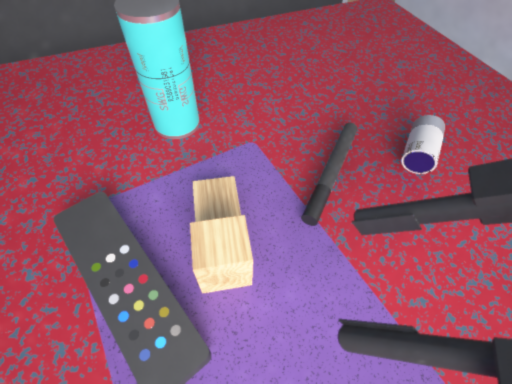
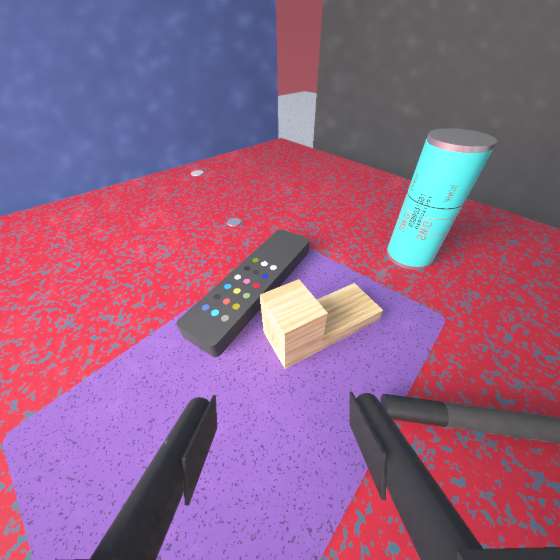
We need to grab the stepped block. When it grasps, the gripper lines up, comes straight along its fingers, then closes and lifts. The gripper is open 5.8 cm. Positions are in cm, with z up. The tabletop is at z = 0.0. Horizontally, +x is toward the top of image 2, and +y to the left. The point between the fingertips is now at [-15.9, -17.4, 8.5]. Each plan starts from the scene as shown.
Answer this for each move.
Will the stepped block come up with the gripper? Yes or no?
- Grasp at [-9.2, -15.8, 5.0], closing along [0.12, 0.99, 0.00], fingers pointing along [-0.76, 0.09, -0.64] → No
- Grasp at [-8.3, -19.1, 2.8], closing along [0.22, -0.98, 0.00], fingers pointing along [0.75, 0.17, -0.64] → Yes
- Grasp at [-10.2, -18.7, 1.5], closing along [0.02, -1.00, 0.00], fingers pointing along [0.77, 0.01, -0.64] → No
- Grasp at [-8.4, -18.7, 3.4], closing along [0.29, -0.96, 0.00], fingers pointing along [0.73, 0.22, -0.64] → Yes
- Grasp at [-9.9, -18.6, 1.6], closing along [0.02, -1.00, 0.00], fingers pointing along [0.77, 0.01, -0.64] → No
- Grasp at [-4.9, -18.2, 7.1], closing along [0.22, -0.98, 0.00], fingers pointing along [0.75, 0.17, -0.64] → No
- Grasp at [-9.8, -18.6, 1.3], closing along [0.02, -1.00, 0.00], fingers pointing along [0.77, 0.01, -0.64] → No
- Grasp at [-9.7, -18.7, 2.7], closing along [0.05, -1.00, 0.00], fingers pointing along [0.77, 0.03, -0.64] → No
